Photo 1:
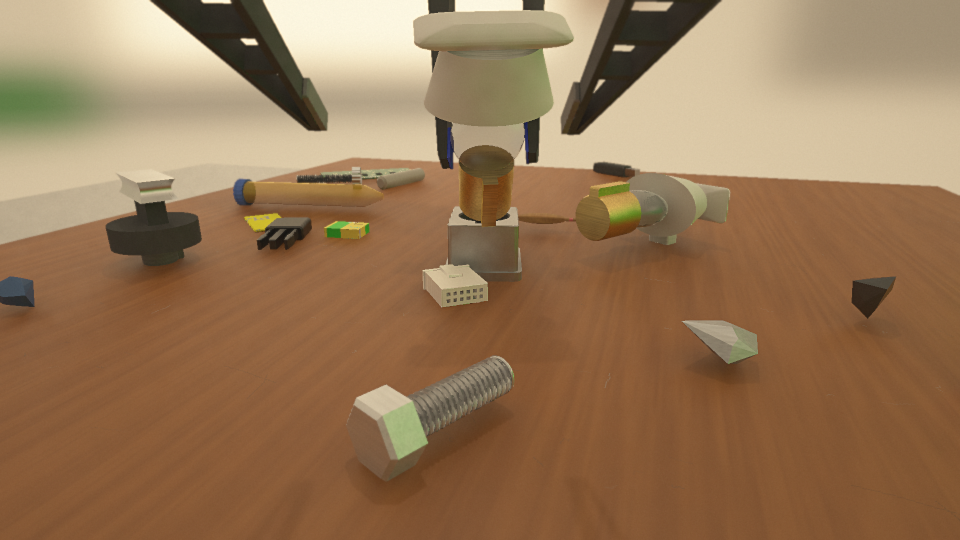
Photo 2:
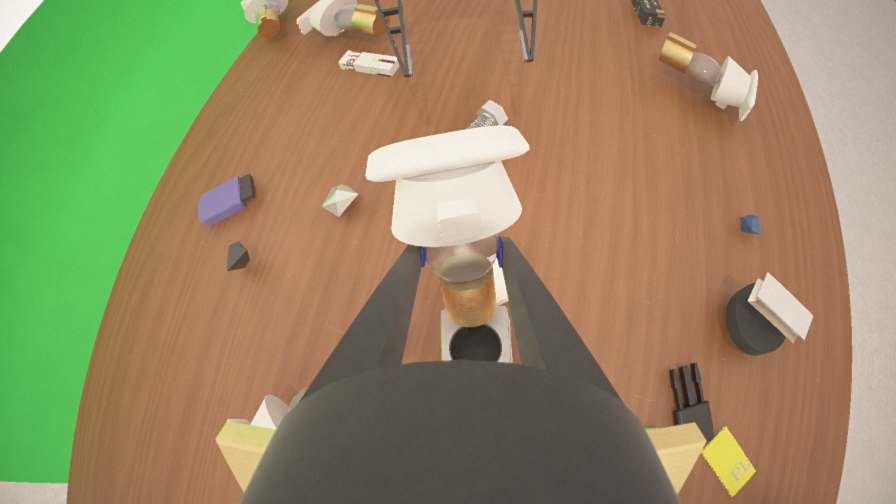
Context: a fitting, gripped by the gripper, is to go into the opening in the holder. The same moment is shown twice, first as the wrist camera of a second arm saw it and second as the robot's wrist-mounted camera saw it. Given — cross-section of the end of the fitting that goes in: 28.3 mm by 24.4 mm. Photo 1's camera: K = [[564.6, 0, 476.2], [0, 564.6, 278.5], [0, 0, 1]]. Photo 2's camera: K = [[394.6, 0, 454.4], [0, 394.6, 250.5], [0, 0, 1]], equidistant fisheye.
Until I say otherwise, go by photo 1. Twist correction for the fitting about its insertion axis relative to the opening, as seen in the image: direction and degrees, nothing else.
clockwise 8.7°
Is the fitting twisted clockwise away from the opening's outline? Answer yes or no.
No
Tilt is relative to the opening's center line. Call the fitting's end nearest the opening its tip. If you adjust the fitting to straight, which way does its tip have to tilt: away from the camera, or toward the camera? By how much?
Toward the camera, 28.2 degrees
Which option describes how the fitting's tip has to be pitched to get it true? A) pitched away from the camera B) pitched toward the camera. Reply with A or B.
B
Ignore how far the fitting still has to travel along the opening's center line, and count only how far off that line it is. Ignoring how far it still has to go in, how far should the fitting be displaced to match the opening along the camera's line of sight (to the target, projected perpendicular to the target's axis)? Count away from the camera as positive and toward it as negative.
+17.7 mm
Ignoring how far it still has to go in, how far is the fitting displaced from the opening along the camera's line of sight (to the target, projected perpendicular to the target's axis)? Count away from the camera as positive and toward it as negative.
-17.7 mm
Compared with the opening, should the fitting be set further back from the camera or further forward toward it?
Further back
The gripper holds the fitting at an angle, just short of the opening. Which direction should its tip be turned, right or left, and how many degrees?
Right, 1.7 degrees
